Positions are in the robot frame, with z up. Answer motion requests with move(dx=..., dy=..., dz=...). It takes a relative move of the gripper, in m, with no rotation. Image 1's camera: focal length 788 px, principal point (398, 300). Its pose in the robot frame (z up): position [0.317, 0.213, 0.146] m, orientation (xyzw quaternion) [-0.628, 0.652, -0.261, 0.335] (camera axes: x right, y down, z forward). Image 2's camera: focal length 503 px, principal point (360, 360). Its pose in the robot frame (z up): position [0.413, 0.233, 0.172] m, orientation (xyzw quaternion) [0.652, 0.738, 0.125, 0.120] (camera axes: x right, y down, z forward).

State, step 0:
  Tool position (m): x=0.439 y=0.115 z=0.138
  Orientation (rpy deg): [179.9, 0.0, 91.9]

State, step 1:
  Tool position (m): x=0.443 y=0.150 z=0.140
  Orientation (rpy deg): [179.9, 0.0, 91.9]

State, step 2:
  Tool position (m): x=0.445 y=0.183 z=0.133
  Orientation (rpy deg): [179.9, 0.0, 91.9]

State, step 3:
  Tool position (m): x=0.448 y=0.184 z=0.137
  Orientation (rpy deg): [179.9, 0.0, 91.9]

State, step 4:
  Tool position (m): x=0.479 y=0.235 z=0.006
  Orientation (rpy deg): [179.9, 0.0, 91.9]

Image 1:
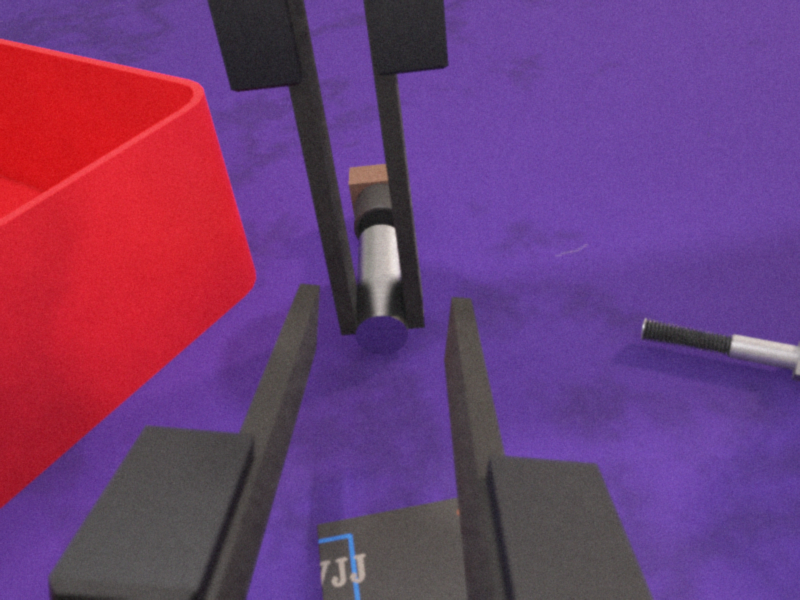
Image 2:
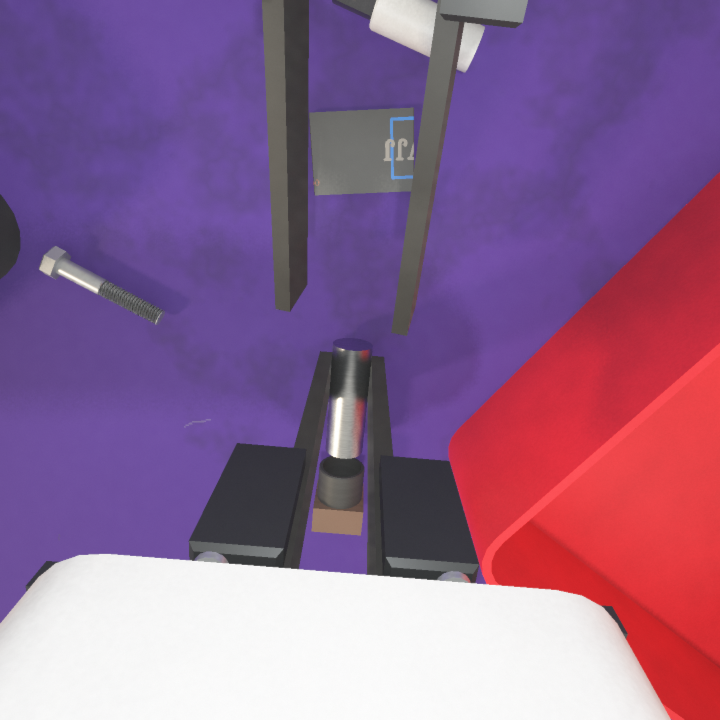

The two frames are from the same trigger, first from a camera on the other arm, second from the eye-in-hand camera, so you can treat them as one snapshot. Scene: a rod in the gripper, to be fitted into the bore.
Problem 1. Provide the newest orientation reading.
[179.9, 0.0, 91.9]
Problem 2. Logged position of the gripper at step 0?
x=0.439 y=0.115 z=0.138
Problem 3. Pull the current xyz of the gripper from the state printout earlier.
x=0.479 y=0.235 z=0.006
